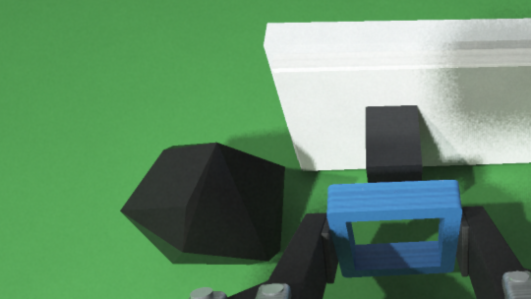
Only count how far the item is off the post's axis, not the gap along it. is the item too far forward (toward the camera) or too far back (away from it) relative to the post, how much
too far forward, 4.2 mm
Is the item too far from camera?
No
